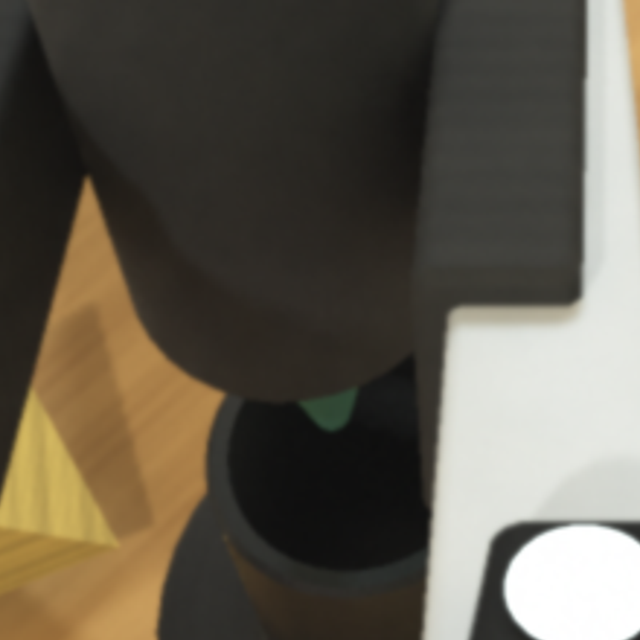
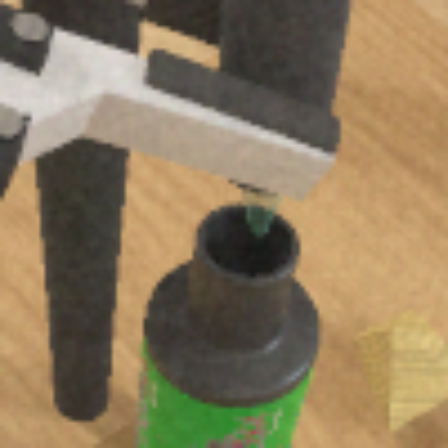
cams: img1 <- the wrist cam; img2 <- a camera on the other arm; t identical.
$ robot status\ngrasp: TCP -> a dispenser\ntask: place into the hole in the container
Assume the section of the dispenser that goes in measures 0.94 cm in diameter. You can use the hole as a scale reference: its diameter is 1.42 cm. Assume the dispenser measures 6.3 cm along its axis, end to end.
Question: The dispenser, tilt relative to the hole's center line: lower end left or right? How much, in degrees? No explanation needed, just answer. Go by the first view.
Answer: left, 2°
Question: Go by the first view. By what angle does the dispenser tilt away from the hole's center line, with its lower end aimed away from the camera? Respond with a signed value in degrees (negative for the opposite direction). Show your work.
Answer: If it were straight, the dispenser would be seen about 27° from end-on
It's seen about 25° from end-on
Its top leans 27 - 25 = 2° toward the camera, so its lower end points away from the camera
So: 2
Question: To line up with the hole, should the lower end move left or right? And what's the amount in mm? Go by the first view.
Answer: right, 0.8 mm
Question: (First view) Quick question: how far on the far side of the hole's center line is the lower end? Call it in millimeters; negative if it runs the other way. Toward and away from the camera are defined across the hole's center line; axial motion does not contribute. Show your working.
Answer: The first view: lower end at [332, 413], hole at [358, 445]
The second view: lower end at [258, 231], hole at [248, 241]
Let g be the gap along the axis, d the offset away from the first view's camera, and s the offset to the right in the first view
s ≈ -0.8 mm
In the first view it looks 2.0 mm out along the axis: 0.45 g + 0.89 d + 0.01 s = 2.0
In the second view it looks 1.8 mm out along the axis: 0.64 g + 0.29 d - 0.72 s = 1.8
Solving: g = 1.2 mm, d = 1.7 mm
So: 1.7
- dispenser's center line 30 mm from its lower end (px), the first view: [270, 132]
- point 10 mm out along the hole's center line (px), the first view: [332, 359]
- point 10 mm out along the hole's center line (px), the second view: [255, 200]
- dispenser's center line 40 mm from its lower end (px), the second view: [280, 53]
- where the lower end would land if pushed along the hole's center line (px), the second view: [257, 235]
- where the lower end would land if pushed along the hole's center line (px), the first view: [335, 423]
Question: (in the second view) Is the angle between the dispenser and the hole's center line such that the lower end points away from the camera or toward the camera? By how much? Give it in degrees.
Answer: away, 3°
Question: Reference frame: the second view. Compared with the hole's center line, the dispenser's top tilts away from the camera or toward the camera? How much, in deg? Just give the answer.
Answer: toward, 3°
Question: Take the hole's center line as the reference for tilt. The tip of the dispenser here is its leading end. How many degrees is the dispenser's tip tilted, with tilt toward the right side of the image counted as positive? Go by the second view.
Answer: 2°
